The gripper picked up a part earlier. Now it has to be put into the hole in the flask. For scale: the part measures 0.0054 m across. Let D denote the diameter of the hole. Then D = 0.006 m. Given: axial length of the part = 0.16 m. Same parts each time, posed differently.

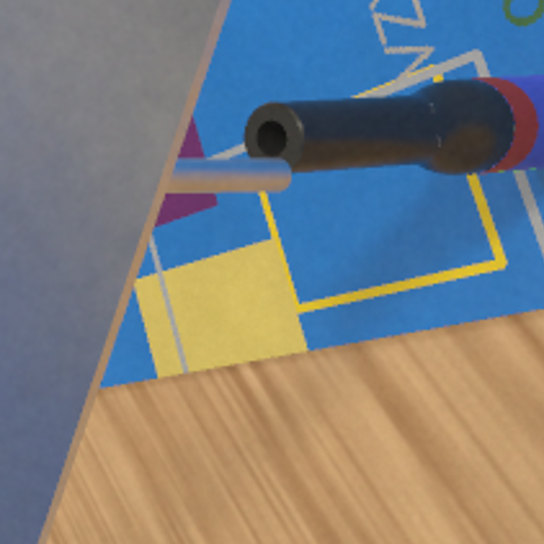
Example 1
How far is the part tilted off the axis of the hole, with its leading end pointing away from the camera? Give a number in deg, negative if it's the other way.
+2.3
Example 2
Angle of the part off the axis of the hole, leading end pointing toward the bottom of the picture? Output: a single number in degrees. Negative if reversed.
+2.9
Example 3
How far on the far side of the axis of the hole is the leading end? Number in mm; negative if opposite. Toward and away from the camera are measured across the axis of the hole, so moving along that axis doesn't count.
-5.0

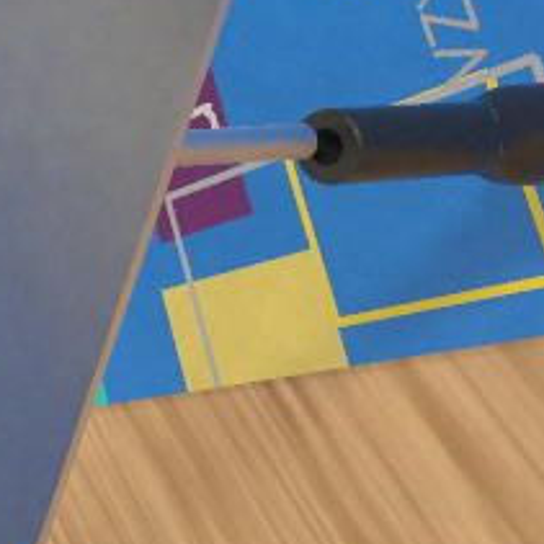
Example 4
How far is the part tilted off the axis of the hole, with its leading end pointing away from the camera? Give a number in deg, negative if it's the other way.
-0.2
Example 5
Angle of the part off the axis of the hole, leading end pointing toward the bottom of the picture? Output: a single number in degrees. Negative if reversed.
+0.1
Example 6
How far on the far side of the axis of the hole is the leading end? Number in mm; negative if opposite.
+0.5

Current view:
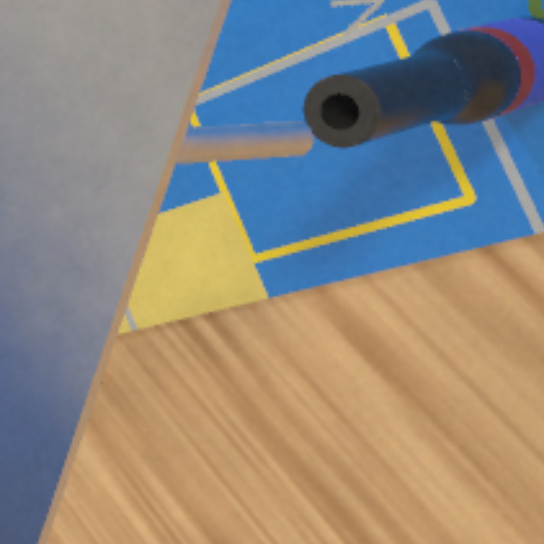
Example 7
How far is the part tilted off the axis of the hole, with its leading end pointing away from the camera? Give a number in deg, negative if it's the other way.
-11.7
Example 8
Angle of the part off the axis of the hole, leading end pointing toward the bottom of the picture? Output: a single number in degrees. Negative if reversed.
+9.5
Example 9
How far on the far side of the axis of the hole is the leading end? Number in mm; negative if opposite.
-0.2

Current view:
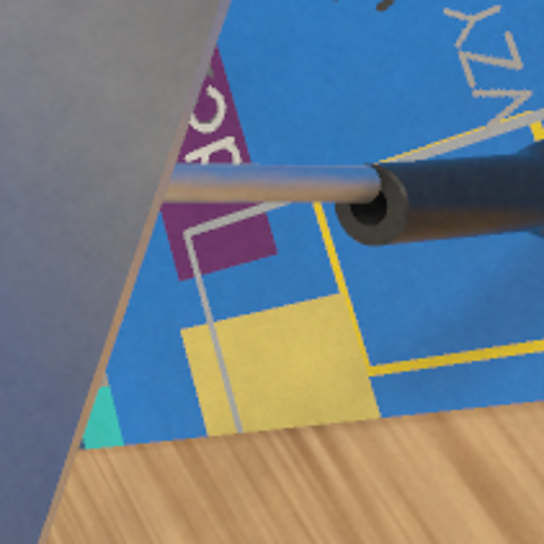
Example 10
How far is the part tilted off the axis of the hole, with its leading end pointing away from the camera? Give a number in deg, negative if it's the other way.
-6.1
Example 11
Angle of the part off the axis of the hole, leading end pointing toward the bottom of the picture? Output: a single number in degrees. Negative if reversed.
+4.1
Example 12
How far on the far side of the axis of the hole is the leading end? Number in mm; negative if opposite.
-0.3

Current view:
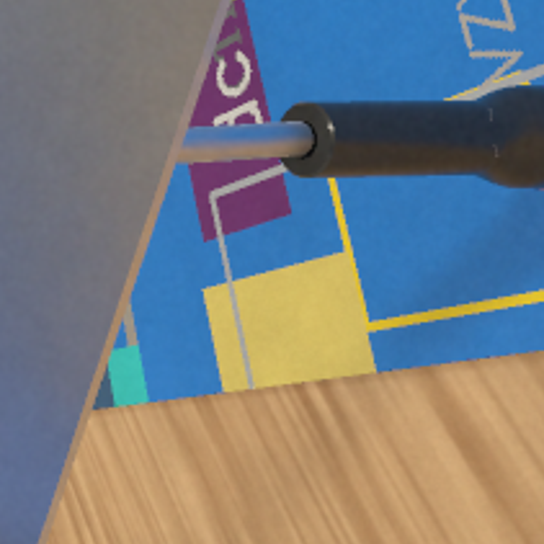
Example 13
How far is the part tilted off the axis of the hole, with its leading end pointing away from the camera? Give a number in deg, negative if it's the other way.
+6.6
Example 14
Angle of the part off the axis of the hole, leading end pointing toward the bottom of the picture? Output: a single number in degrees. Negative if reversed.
-2.2
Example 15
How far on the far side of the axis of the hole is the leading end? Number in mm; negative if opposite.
-0.1

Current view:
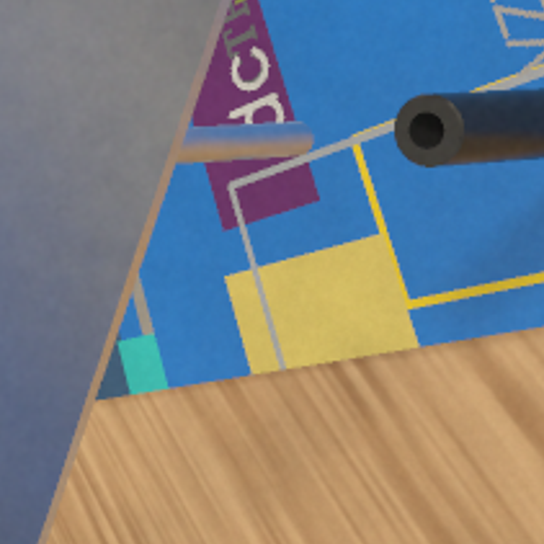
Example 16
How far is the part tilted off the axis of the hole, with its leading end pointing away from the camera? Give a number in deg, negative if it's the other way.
0.0
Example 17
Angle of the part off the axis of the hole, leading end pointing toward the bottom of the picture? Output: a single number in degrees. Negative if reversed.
0.0
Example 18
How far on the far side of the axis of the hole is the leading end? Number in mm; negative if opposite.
0.0

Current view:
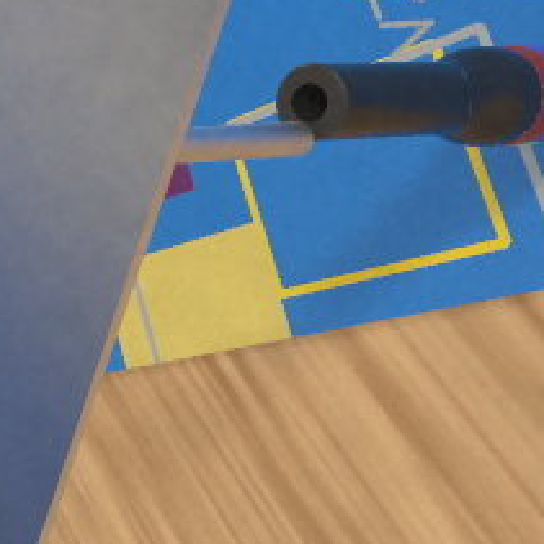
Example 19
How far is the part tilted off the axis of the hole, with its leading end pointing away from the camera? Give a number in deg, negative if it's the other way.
-5.3
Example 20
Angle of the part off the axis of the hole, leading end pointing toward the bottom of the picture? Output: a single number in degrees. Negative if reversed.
-0.6
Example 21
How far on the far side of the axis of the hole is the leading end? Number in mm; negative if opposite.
+1.8

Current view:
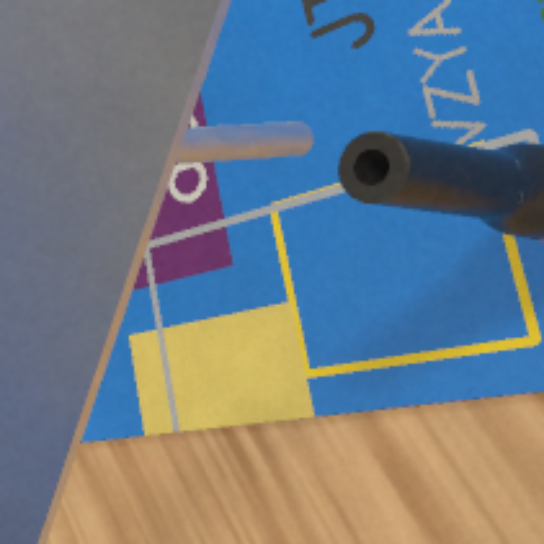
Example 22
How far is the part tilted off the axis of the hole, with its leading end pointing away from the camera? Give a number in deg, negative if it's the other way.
-3.7
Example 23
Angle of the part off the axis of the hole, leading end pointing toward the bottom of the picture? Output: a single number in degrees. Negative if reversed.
-9.6
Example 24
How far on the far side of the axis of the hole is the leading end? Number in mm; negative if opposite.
-1.4
